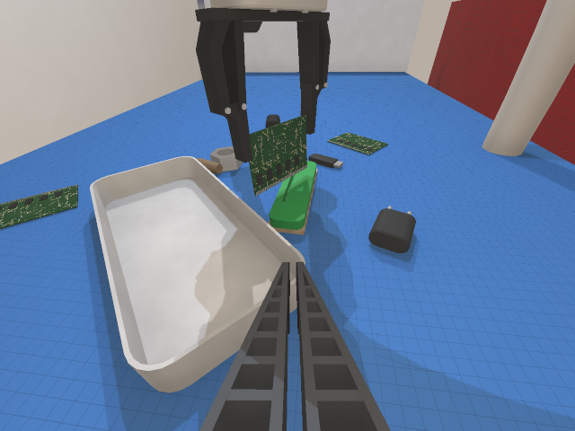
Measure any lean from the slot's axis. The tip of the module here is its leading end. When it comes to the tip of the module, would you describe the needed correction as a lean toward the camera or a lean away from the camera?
Away

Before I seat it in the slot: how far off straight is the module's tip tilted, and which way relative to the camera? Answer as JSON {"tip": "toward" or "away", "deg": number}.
{"tip": "toward", "deg": 3}

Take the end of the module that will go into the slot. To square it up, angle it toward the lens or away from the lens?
Away from the lens

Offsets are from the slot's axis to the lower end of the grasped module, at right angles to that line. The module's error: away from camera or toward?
Toward the camera.

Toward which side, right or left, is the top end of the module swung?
left

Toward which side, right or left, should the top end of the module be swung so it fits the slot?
right

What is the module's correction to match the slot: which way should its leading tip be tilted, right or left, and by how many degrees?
Left, 3 degrees

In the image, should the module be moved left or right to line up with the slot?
Right

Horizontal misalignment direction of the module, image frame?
left

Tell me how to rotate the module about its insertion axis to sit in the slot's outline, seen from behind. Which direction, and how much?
Counterclockwise, 31 degrees
